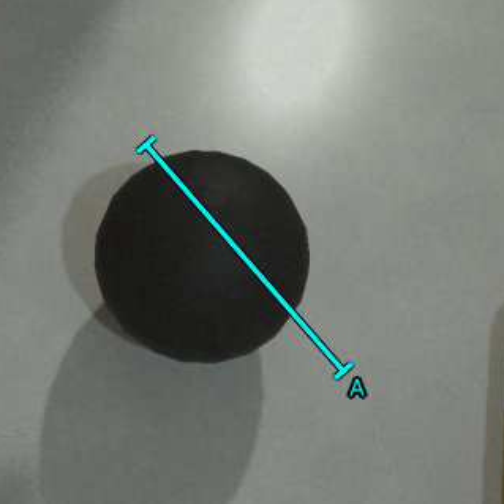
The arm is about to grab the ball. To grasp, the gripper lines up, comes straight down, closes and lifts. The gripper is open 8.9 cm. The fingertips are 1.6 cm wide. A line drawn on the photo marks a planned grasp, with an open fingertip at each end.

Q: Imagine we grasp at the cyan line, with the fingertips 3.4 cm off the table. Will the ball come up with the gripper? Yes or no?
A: Yes
